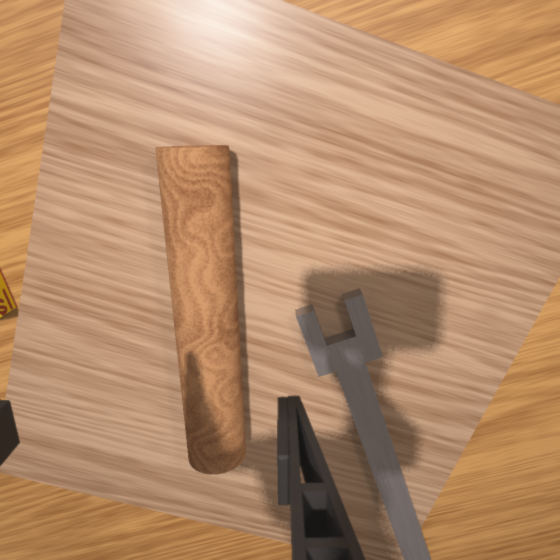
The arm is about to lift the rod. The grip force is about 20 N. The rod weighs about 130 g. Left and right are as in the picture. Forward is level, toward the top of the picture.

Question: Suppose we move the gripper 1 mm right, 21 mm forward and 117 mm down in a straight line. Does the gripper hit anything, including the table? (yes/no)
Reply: no
